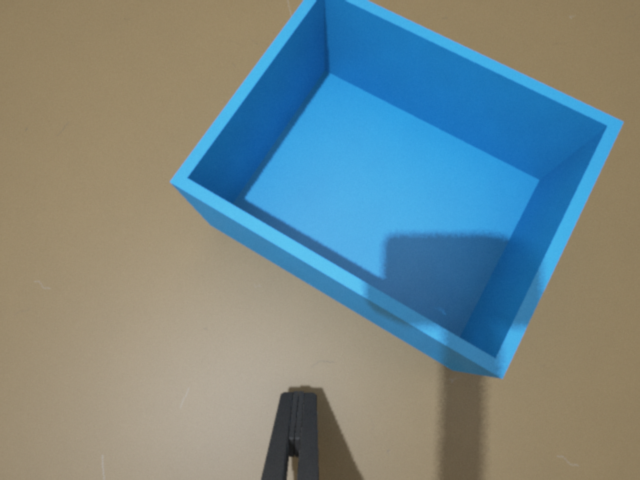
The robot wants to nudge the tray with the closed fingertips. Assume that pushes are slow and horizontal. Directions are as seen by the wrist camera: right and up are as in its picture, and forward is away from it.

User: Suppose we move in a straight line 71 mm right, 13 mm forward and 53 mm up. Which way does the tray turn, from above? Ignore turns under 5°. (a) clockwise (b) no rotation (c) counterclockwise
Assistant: c
